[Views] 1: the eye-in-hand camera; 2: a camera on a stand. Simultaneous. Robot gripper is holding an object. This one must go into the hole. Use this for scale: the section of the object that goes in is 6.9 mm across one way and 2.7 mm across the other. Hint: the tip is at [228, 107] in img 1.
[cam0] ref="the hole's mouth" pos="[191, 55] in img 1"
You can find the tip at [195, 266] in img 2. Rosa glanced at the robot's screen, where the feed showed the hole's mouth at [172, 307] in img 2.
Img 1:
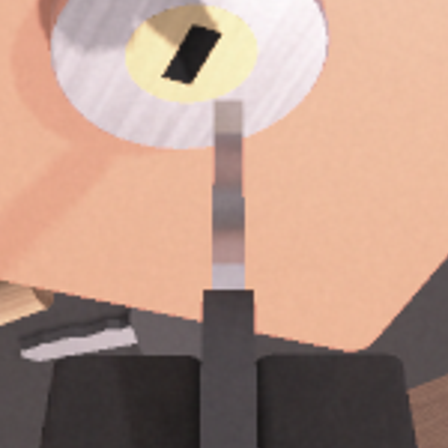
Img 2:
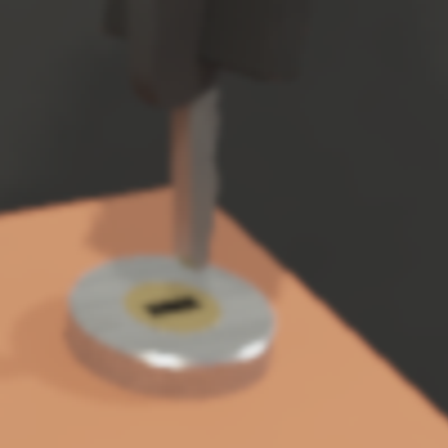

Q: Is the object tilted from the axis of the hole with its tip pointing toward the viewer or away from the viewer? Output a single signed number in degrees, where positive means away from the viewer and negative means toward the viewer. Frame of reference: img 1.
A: -2

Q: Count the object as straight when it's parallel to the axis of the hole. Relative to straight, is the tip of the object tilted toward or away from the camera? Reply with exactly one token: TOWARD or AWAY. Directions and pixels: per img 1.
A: TOWARD
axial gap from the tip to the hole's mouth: 7.2 mm

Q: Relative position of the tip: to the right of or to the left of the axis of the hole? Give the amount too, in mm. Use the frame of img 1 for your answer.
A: right, 2.9 mm

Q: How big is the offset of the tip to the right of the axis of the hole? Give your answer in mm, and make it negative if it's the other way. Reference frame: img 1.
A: 2.9
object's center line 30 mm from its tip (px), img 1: [228, 403]
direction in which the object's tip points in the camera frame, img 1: [-0.01, -0.66, 0.75]
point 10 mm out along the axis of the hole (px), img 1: [199, 129]
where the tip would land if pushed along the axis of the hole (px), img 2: [189, 316]

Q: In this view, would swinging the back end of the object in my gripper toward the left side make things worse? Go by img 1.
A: Yes

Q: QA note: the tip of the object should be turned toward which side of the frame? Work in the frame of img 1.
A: Left
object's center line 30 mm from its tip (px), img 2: [197, 52]
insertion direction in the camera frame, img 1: [-0.10, -0.63, 0.77]
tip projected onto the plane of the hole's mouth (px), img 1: [221, 55]

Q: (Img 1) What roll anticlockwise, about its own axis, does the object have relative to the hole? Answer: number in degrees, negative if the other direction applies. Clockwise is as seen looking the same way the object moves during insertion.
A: 26

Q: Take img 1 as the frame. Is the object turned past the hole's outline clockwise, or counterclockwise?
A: counterclockwise

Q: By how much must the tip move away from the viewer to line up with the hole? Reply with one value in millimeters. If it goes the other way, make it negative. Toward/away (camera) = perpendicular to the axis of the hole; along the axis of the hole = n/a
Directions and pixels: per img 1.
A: -0.5

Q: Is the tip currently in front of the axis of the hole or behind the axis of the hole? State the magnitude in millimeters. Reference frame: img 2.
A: in front, 1.7 mm

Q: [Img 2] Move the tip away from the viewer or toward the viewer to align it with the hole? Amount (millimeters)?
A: away, 1.7 mm

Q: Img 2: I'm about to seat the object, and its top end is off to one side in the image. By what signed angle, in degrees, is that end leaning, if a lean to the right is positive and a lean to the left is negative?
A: -6°
